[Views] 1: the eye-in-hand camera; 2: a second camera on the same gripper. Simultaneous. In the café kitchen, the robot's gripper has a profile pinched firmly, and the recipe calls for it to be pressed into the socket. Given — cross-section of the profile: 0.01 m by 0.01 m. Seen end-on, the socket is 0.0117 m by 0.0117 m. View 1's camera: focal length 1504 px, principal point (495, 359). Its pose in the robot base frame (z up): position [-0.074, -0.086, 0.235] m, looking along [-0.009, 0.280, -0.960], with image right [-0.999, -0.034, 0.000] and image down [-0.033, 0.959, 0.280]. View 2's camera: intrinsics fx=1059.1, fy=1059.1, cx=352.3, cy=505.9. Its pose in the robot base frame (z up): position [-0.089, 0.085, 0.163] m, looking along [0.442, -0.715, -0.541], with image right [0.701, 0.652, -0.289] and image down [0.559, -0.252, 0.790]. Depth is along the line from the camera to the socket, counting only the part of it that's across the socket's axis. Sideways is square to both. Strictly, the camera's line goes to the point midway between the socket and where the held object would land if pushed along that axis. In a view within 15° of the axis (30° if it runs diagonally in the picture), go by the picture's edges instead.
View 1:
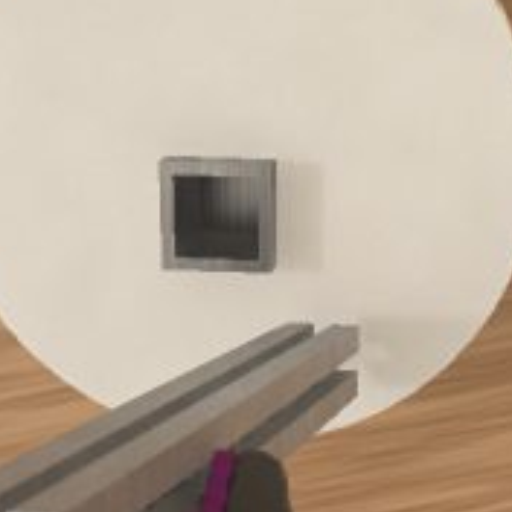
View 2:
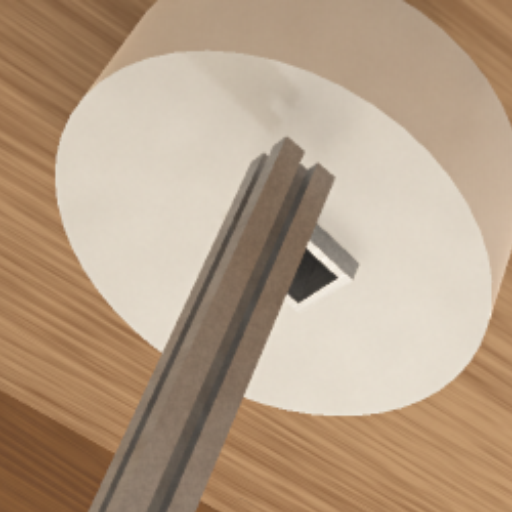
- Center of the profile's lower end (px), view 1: (322, 359)
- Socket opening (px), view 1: (215, 217)
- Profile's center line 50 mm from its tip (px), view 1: (225, 424)
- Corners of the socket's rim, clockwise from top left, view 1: (172, 174), (257, 177), (258, 260), (174, 257)
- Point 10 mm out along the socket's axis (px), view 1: (202, 232)
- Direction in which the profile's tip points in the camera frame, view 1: [0.09, -0.14, 0.99]
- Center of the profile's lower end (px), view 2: (293, 169)
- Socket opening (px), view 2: (294, 269)
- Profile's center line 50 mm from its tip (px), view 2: (174, 438)
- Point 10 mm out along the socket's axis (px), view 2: (276, 308)
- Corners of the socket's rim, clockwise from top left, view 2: (250, 261), (290, 233), (338, 278), (298, 303)
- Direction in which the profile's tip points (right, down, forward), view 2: [0.31, -0.87, 0.39]
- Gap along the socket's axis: 2.9 mm
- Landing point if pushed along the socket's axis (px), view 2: (299, 157)
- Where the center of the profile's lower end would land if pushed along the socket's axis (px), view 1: (325, 353)
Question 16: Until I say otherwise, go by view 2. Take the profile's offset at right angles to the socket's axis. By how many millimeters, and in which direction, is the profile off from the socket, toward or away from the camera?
23.0 mm toward the camera
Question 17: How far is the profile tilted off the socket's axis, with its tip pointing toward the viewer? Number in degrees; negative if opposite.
9
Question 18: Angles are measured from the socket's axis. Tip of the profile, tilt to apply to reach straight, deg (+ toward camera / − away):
-9°
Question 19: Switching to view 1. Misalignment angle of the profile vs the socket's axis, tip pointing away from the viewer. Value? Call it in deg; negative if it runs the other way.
4
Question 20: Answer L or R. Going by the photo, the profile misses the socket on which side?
R
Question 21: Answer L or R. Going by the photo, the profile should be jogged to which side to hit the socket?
L
